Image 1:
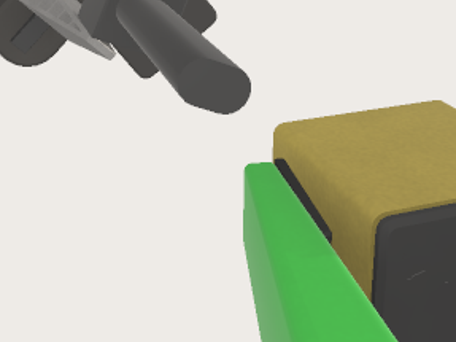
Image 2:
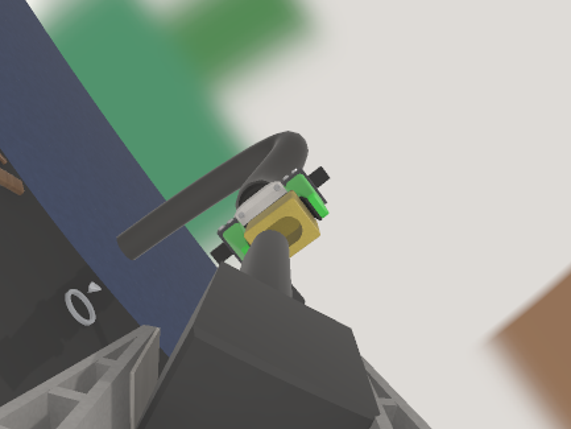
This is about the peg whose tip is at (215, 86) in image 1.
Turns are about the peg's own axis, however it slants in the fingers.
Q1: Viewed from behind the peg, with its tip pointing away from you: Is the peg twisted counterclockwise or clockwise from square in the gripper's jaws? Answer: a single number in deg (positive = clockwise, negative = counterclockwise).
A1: +21
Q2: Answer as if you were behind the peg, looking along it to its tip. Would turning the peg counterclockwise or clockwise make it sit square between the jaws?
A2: counterclockwise
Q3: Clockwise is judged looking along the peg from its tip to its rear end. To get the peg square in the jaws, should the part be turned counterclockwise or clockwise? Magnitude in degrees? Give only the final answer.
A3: 21 degrees clockwise
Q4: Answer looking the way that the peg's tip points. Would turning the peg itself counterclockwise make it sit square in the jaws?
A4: yes
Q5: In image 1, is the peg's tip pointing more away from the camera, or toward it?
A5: toward
